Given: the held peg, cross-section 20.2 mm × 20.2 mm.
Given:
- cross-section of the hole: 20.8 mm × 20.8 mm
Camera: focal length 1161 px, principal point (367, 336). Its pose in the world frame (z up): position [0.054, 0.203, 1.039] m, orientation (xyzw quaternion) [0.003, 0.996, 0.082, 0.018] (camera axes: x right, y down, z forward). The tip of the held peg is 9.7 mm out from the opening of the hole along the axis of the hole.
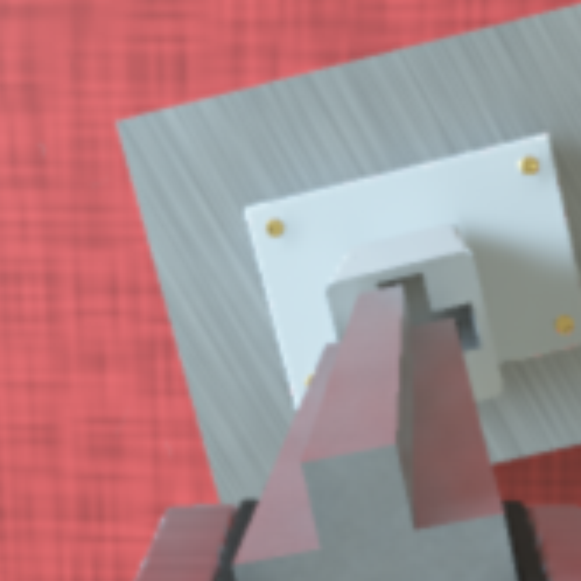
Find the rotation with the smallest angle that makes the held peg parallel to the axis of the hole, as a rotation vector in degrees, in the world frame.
[0, 0, 0]
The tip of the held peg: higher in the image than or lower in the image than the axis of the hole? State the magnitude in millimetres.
0.4 mm lower
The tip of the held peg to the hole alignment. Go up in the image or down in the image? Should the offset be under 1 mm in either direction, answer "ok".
ok
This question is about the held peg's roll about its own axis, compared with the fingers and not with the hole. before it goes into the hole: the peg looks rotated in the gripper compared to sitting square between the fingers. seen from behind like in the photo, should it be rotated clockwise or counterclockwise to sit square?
clockwise
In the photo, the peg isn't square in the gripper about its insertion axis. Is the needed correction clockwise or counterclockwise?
Clockwise
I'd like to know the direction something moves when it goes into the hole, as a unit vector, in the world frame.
[0.00, 0.00, -1.00]
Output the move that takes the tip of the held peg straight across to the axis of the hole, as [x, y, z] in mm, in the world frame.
[-3.2, -0.4, 0.0]
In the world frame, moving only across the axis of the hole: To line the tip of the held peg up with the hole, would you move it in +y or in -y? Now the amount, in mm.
0.4 mm -y
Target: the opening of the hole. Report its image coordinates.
(414, 339)
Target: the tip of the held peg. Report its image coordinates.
(394, 352)
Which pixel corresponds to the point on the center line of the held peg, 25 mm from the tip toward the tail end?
(391, 386)
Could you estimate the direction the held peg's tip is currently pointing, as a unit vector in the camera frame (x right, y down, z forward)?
[0.04, -0.16, 0.99]
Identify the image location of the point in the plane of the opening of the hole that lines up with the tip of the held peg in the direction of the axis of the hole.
(394, 342)
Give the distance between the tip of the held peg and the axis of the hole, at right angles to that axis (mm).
3.2
